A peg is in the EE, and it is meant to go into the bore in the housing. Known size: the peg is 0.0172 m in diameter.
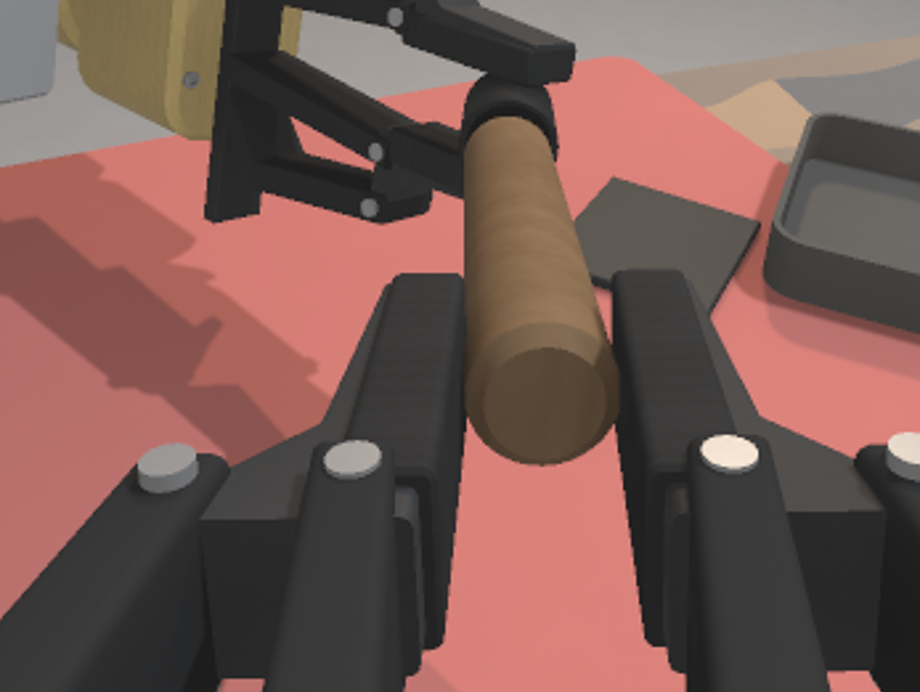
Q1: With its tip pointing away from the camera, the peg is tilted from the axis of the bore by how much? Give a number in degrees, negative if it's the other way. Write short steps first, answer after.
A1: If it were straight, the peg would be seen about 17° from end-on
It's seen about 16° from end-on
Its rear end leans 17 - 16 = 1° towards the camera, so its tip points away from the camera
=> 1
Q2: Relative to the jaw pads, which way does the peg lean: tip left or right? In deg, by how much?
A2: left, 4 degrees
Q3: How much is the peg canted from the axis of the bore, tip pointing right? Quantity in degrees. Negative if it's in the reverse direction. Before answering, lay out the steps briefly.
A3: Tip at [507, 156]
50 mm back along its center line: [520, 245]
If it were straight, that would be at [507, 253]
The difference has a component of 13.4 px right
At about 6.58 px/mm, that's 13.4 / 6.58 = 2.0 mm
Its rear end leans asin(2.0 / 50) = 2° that way, so its tip points left
=> -2
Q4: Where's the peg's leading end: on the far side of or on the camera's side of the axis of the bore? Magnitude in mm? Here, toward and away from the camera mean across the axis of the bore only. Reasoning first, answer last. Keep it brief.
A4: Tip at [507, 156], bore at [508, 147]
Gap along the axis ≈ 16.3 mm
Pushed straight in, it lands at [507, 133]
Its miss has a component of 13.9 px towards the camera
Scale that way ≈ 4.5 px/mm
Offset = 13.9 / 4.5 = 3.1 mm
=> camera's side, 3.1 mm
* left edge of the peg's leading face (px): [474, 156]
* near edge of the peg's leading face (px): [507, 124]
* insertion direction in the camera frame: [-0.02, -0.25, 0.97]
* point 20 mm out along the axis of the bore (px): [508, 177]
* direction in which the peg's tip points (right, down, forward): [-0.06, -0.22, 0.97]
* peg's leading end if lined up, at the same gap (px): [508, 171]
